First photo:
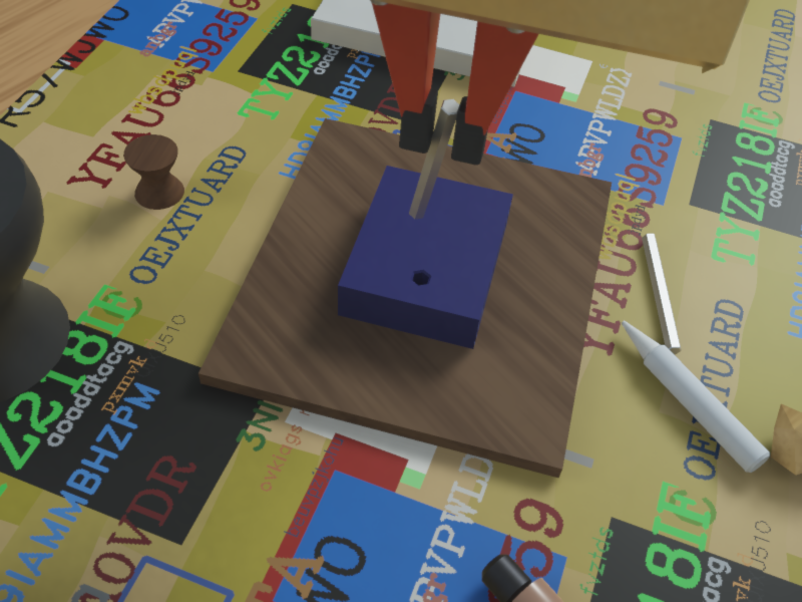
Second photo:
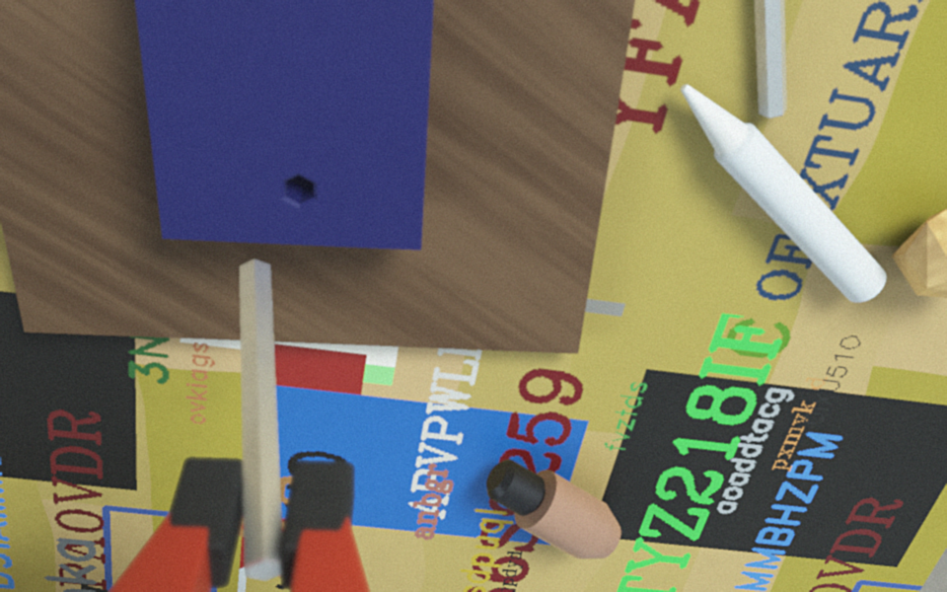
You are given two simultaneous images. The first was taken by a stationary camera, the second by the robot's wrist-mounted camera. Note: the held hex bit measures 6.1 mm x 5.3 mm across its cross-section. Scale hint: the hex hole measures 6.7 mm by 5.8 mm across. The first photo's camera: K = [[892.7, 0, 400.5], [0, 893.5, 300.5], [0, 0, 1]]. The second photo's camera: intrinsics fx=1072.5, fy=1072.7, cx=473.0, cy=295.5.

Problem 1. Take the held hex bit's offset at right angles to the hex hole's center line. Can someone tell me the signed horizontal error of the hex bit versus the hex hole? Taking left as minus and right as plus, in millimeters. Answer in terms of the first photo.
-3.9 mm
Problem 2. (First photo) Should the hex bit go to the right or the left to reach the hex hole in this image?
The right
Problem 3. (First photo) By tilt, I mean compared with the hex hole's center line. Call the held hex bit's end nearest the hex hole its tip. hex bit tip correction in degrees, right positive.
7
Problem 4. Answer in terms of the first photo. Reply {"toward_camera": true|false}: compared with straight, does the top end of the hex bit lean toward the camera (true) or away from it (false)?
{"toward_camera": true}
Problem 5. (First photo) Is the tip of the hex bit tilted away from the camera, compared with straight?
Yes
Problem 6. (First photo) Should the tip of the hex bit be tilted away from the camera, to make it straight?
No
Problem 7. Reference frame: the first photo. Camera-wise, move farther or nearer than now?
Nearer
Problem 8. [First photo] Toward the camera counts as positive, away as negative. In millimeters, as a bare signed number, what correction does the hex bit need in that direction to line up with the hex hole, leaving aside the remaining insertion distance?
2.6
